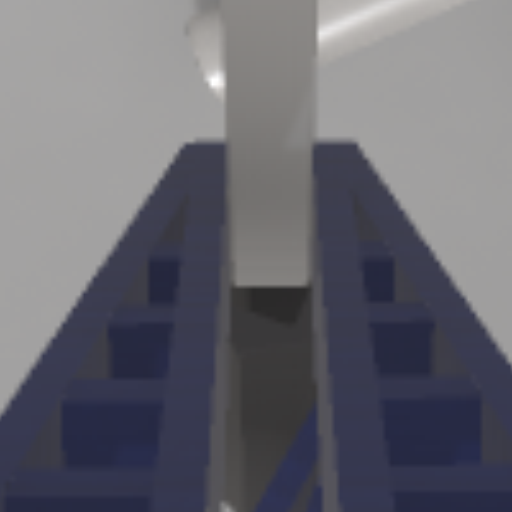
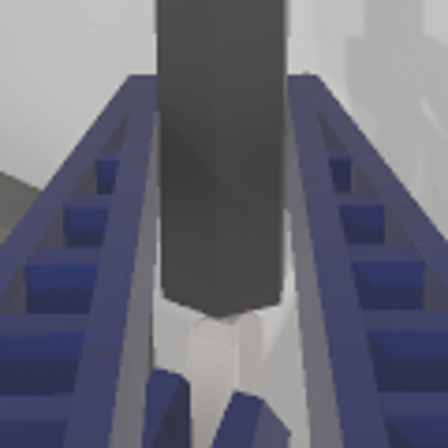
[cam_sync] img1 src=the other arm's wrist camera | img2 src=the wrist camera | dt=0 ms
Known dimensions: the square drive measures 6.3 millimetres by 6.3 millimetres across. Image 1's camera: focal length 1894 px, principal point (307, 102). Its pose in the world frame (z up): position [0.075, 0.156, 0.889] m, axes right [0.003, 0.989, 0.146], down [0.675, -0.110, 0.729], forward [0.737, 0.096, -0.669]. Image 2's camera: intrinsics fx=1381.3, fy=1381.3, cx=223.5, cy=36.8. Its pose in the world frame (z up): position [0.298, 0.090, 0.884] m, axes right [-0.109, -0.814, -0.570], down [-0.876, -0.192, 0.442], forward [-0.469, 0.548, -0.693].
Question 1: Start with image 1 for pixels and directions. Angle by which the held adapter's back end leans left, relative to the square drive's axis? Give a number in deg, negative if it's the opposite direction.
0

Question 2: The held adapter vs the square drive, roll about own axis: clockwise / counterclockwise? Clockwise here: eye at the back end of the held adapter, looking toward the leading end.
Counterclockwise
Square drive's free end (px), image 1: (270, 260)
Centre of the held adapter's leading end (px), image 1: (271, 280)
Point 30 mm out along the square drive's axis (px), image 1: (272, 410)
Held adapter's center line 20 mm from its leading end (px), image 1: (271, 374)
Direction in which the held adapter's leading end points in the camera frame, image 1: [0.02, -0.52, -0.85]
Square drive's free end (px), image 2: (225, 314)
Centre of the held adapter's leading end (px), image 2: (224, 286)
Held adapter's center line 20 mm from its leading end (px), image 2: (224, 114)
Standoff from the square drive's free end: 3.5 mm
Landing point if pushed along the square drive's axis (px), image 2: (225, 313)
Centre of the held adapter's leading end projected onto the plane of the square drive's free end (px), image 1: (271, 260)

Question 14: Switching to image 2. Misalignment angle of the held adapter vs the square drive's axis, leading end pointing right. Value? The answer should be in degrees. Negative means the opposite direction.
-1

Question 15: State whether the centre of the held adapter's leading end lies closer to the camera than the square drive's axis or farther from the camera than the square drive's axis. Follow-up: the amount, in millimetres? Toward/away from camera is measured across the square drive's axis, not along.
0.0 mm
